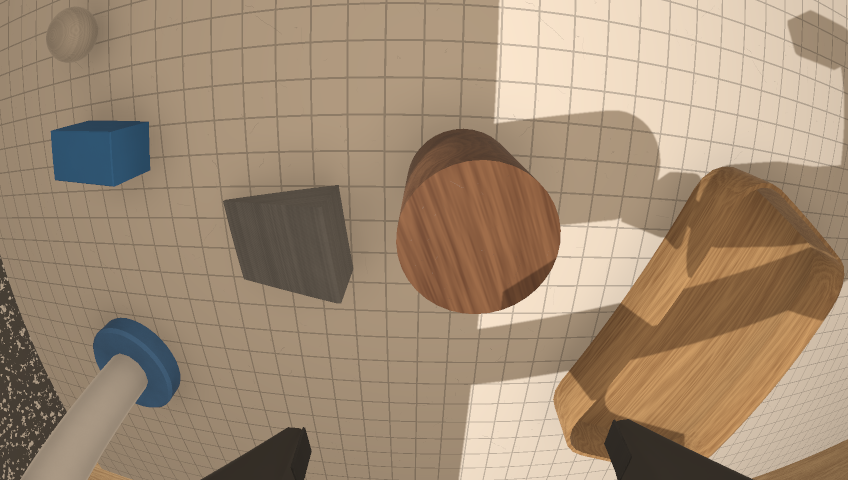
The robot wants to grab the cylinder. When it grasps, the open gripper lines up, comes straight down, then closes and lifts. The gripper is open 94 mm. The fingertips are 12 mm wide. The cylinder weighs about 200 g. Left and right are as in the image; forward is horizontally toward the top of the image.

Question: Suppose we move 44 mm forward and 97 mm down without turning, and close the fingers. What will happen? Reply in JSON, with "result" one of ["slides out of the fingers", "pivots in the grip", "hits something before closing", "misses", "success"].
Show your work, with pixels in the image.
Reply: Open fingertips: (348, 204) and (552, 204)
Their height above the table: 67 mm
Way in: clear.
The fingers overlap it by 27 mm from their tips.
Width at the pads: 66 mm
Once gripped, the pads press on it about 5° from head-on.
Weight: about 200 g
Center of mass: (469, 206), 8 mm horizontally from the middle of where it's gripped
The pads can hold that.
Answer: {"result": "success"}

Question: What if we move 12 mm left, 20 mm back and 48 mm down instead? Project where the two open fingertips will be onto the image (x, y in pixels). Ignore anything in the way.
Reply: (313, 383) and (534, 383)

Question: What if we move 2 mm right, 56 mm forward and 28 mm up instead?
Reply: (239, 354) and (725, 340)

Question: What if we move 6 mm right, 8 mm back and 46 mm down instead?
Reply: (351, 367) and (580, 362)

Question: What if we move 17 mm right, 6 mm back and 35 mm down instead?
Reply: (376, 383) and (615, 373)

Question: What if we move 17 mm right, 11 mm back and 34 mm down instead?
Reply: (376, 396) and (612, 386)

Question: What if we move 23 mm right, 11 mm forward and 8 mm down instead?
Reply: (383, 401) and (669, 383)

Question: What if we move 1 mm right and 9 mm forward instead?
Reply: (305, 419) and (617, 411)
